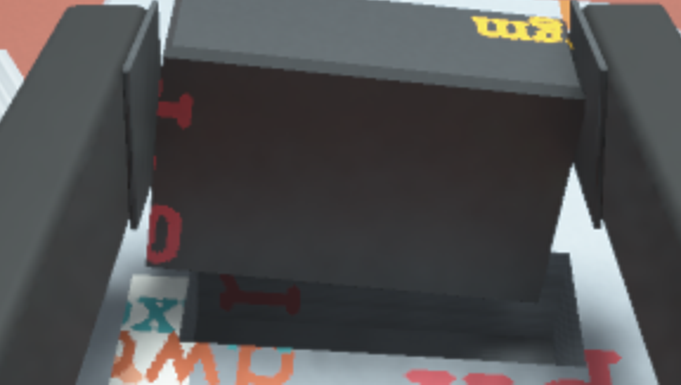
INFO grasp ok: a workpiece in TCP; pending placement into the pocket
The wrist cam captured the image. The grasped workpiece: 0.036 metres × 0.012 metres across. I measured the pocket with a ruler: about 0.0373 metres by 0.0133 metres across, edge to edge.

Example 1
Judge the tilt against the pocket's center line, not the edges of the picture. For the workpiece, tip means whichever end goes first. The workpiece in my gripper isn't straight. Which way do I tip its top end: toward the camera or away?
Toward the camera.

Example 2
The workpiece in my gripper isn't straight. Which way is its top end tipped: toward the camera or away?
Away from the camera.

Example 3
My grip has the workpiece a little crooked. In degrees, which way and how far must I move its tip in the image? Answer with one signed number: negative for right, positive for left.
-3.5°

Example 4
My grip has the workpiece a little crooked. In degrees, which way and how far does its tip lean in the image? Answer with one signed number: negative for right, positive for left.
3.5°

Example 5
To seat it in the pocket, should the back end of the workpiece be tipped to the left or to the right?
left

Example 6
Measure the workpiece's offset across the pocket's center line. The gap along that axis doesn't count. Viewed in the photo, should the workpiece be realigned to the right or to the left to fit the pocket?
Right

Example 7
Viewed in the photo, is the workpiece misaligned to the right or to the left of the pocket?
Left

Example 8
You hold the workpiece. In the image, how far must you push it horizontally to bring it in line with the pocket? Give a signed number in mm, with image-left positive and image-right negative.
-4.3 mm

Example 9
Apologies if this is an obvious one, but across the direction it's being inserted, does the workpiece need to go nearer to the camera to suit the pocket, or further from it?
nearer

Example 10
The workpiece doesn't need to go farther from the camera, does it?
No, it doesn't.

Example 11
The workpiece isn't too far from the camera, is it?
Yes, it is.
